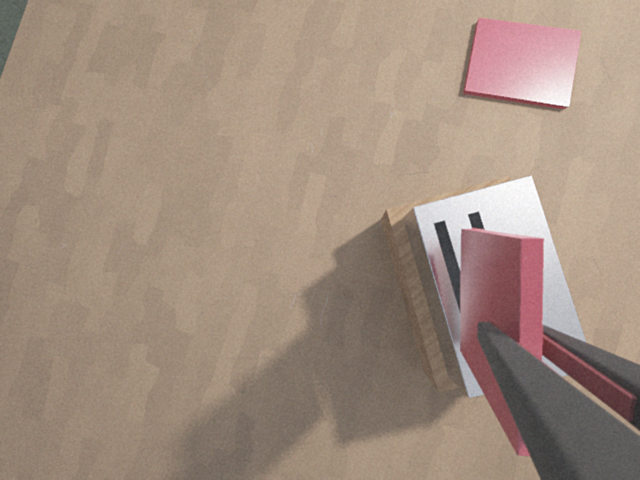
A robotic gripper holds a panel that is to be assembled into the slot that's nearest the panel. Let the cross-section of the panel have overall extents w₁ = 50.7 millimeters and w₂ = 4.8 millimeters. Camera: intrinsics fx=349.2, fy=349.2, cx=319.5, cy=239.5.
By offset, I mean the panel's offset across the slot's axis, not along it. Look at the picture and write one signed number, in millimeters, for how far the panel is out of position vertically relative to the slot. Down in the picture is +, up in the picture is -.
+5.0 mm
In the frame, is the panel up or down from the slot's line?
It's down from the line in the frame.
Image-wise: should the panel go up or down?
Up
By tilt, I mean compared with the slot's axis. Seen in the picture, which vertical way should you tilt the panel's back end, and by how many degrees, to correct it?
Up, 9°
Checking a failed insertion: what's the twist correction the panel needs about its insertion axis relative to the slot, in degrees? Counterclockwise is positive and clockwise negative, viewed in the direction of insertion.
15°
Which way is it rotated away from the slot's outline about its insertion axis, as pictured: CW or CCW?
CW
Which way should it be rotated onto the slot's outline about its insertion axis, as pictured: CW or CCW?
CCW
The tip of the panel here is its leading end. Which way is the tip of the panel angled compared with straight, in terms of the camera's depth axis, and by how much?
Away from the camera, 5°
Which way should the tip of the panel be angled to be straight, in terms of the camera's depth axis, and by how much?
Toward the camera, 5°
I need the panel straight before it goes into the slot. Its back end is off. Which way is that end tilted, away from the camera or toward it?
Toward the camera.
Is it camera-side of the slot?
No.
